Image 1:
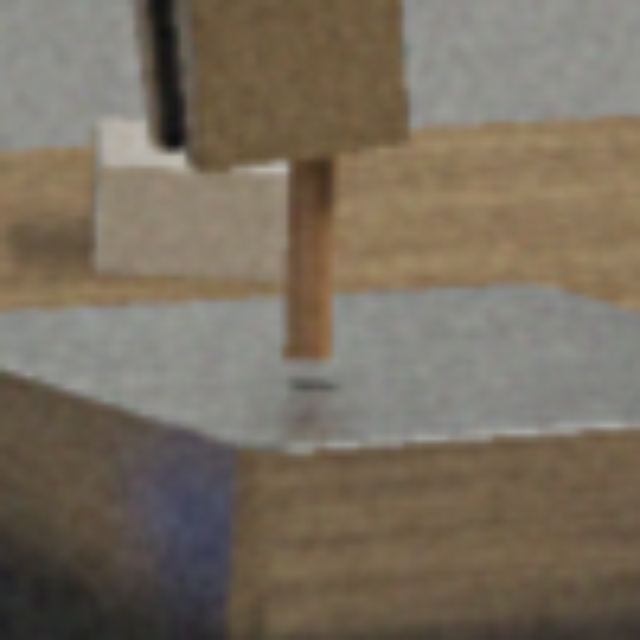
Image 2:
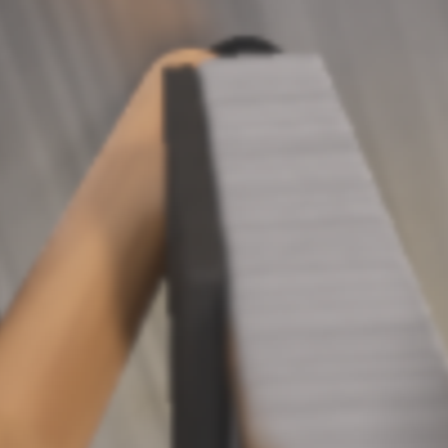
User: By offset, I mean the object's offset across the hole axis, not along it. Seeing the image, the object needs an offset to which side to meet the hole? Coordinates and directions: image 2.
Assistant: The right

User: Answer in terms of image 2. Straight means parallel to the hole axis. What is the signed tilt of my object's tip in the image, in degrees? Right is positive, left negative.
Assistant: 10.2°

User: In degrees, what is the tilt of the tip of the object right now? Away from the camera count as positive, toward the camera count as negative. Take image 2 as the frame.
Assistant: +4.2°

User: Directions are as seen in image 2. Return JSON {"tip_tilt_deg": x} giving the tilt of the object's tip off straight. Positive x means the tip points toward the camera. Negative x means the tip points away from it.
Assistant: {"tip_tilt_deg": -4.2}

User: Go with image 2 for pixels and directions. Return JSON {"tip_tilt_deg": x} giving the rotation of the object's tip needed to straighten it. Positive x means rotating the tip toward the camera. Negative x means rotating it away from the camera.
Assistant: {"tip_tilt_deg": 4.2}
